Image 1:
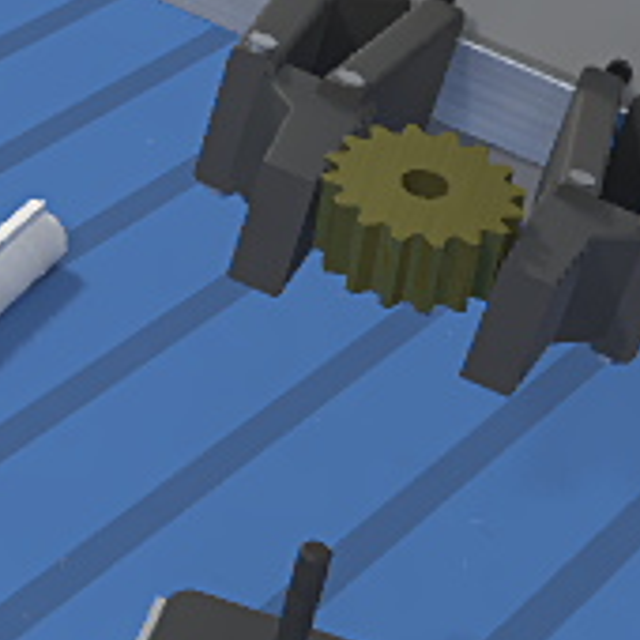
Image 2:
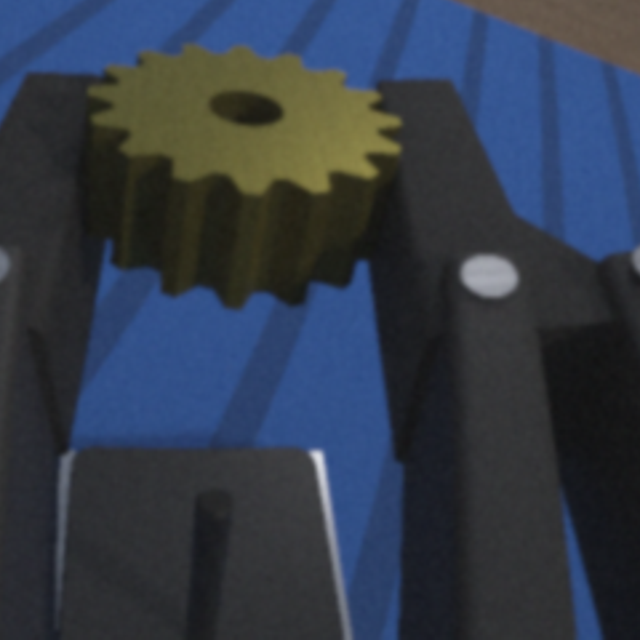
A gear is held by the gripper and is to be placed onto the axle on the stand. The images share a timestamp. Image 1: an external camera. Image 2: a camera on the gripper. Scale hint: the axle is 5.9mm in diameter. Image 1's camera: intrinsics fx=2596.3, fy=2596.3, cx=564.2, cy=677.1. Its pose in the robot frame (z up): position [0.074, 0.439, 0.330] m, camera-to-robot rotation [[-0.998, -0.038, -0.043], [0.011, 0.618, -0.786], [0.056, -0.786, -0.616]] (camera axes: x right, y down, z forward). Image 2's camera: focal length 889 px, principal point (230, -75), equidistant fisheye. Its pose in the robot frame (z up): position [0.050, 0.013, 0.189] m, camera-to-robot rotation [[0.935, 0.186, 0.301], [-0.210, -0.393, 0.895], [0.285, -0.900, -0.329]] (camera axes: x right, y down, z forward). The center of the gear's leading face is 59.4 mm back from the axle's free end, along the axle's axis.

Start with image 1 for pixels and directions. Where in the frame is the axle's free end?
(316, 548)
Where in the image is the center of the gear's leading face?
(411, 252)
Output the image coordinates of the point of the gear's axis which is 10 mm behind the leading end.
(421, 199)
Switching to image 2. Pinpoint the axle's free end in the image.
(214, 501)
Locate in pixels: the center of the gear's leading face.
(230, 214)
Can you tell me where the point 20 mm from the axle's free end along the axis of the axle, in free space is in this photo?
(221, 425)
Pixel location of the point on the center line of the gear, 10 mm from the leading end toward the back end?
(242, 132)
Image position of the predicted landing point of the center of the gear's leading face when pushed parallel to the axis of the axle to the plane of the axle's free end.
(205, 510)
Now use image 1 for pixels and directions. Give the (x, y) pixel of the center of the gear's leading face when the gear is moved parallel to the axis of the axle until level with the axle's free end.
(326, 545)
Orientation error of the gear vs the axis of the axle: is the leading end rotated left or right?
right
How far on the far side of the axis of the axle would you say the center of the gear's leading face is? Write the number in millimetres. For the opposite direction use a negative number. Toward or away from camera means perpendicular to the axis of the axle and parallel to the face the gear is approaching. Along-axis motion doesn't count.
2
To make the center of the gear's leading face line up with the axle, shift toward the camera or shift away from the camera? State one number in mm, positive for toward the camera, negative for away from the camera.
2
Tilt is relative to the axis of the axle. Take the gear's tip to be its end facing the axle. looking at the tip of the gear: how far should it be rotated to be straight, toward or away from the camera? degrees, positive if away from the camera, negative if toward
-5°
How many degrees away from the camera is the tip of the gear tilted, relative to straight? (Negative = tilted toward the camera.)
5°
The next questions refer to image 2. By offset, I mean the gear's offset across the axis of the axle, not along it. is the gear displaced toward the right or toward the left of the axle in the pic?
toward the left
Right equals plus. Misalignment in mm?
-1 mm
